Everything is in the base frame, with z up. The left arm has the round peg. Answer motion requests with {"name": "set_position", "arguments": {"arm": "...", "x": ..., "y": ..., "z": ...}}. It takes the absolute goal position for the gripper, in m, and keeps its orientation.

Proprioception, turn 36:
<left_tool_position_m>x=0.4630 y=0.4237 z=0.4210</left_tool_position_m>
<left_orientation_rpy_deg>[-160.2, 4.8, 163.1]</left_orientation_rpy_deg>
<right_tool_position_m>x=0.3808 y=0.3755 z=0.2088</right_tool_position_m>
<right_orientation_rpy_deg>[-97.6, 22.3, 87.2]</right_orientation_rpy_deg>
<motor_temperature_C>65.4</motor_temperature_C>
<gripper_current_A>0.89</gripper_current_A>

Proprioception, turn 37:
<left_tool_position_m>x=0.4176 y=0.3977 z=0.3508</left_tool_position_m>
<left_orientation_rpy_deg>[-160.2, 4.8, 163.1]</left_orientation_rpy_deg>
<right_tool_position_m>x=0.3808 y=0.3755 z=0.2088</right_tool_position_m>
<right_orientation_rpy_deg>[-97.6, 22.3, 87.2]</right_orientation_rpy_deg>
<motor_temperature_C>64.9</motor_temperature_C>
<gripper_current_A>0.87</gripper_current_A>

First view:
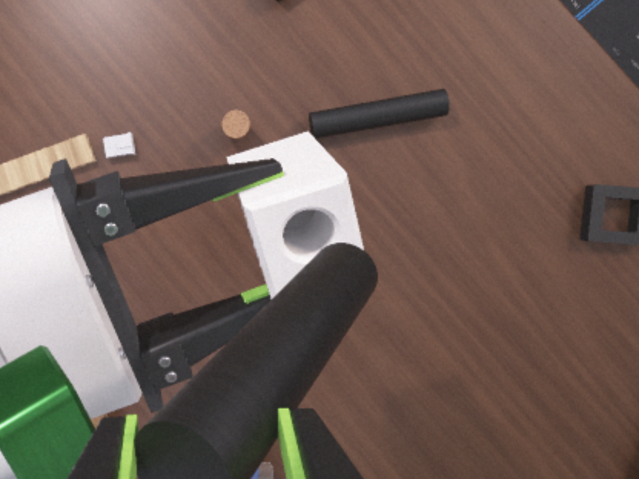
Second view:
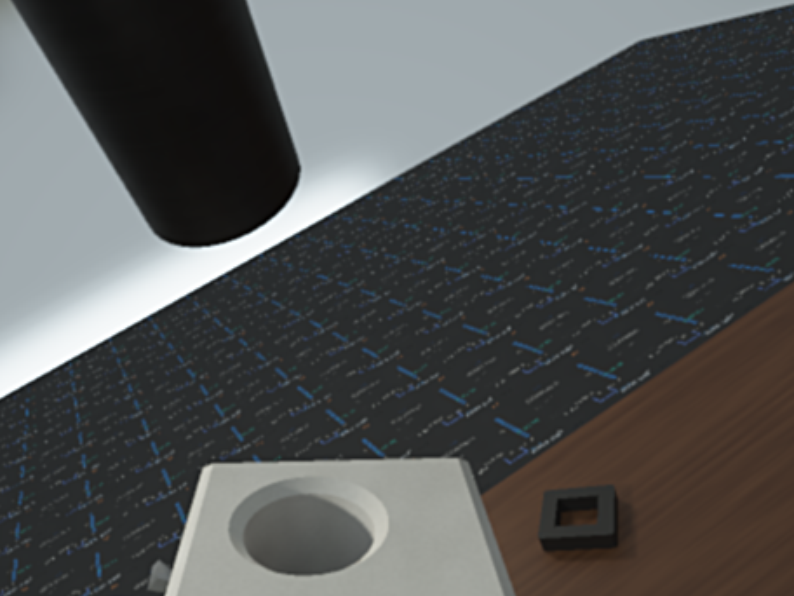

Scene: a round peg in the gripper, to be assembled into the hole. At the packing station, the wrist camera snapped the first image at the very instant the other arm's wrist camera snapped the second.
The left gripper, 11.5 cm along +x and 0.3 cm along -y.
{"name": "set_position", "arguments": {"arm": "left", "x": 0.5326, "y": 0.3947, "z": 0.3508}}
